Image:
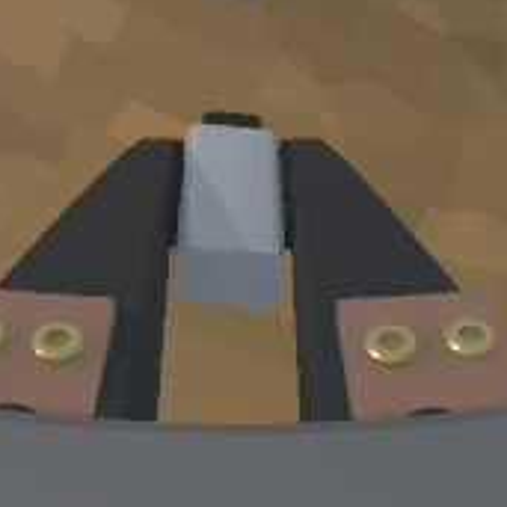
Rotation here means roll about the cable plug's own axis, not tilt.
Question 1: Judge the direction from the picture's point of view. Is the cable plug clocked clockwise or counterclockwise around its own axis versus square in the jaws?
Clockwise
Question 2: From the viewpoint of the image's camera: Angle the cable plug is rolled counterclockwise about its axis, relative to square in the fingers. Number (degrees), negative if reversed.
-7
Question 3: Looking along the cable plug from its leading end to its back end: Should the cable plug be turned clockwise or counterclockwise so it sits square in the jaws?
Clockwise
